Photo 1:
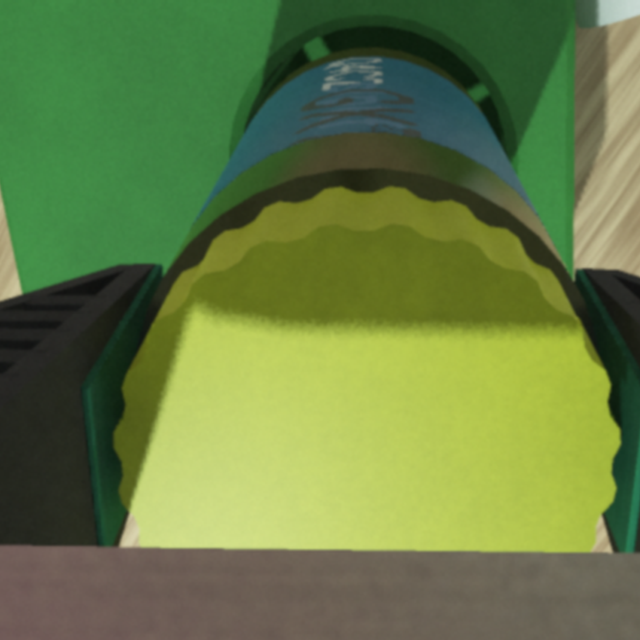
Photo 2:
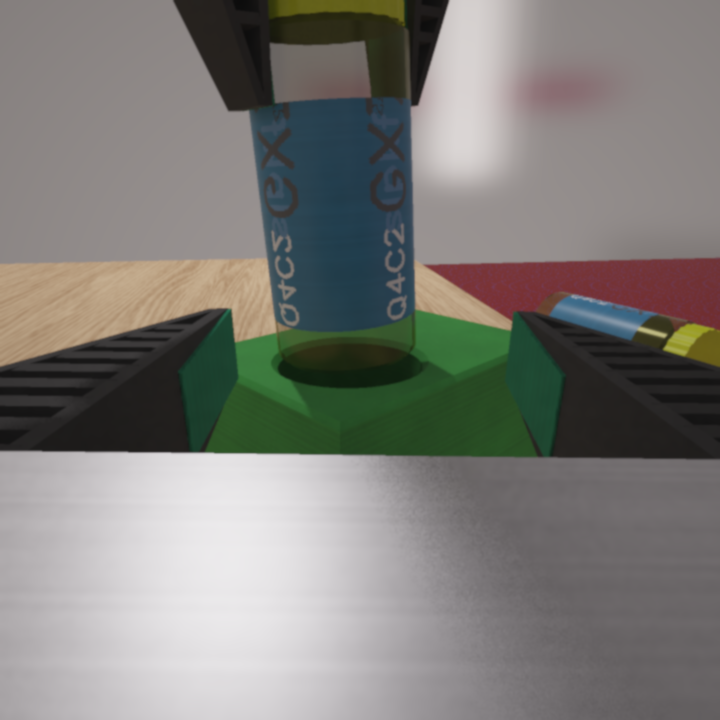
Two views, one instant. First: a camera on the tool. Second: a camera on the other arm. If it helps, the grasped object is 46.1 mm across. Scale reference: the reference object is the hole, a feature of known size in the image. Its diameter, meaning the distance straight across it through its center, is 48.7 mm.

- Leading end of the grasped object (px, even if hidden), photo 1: (369, 179)
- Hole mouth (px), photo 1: (372, 166)
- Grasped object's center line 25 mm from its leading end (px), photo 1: (369, 216)
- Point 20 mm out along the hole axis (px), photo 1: (363, 193)
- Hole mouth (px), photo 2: (350, 359)
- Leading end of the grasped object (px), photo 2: (347, 349)
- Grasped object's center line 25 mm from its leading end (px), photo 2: (342, 276)
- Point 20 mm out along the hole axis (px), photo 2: (349, 300)
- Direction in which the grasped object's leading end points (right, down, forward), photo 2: [0.05, 0.93, 0.36]
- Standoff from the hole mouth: 3.0 mm
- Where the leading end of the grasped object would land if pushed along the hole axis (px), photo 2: (347, 357)
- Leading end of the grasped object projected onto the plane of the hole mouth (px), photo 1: (370, 175)
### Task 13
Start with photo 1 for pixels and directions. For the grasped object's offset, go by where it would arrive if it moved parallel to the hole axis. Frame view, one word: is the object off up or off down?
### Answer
down
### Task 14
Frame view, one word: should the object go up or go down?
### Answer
up
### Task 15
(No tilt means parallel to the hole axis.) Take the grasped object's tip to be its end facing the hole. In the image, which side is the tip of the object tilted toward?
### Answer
Left
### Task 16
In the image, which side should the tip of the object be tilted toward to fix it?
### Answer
Right
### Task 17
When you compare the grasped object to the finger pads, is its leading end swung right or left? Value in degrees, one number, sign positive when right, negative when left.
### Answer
0
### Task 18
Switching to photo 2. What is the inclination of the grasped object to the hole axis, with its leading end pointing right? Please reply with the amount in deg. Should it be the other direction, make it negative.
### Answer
3
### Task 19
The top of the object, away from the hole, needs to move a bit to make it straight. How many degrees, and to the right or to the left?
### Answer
3° to the right
